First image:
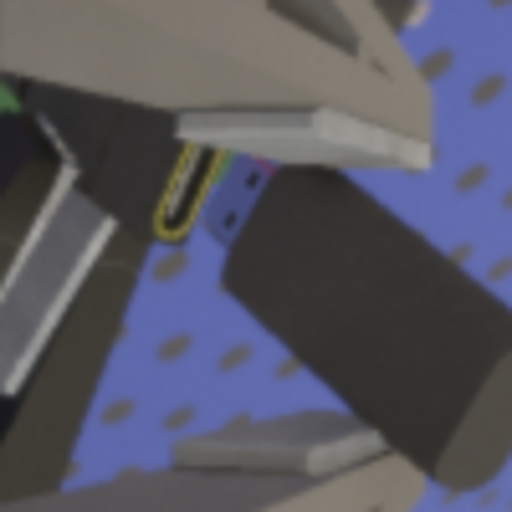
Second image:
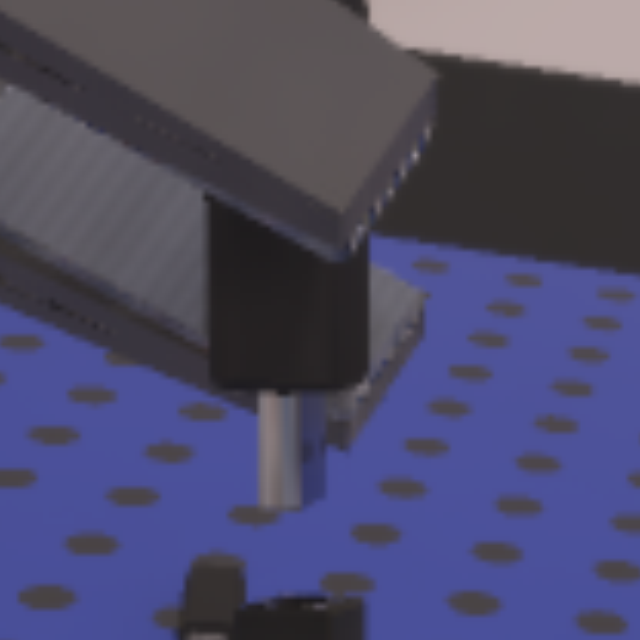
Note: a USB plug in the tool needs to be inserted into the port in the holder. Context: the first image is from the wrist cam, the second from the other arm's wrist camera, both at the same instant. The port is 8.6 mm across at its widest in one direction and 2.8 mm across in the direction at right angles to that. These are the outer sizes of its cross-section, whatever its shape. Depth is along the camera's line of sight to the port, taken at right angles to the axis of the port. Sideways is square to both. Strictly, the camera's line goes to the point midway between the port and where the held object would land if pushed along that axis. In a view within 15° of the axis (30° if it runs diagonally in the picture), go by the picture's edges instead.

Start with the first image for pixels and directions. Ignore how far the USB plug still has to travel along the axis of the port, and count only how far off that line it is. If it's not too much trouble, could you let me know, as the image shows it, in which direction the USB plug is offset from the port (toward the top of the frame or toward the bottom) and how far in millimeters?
Toward the top of the frame, 1.8 mm
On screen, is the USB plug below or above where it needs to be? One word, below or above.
above
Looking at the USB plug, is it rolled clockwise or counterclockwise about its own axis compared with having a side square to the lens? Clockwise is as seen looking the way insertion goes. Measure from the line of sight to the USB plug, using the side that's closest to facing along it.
counterclockwise
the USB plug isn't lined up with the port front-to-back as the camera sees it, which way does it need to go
back, away from the camera
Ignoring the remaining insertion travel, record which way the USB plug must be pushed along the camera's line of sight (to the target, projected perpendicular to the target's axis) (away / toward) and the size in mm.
Away, 1.4 mm
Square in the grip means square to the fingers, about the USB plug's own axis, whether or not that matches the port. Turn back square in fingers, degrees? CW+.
-12°
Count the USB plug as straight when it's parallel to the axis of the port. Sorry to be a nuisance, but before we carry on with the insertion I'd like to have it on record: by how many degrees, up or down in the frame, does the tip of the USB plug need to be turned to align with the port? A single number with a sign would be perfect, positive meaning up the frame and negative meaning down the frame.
-6°
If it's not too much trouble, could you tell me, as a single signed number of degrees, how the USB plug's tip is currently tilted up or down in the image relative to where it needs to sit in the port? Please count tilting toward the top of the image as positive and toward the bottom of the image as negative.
+6°
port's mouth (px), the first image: [189, 183]
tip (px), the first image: [229, 183]
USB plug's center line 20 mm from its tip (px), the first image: [379, 315]
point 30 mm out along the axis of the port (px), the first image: [428, 344]
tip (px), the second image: [293, 504]
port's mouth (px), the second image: [303, 601]
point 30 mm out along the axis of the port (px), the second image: [302, 69]
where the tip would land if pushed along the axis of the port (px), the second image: [293, 598]
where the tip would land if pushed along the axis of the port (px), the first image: [191, 158]
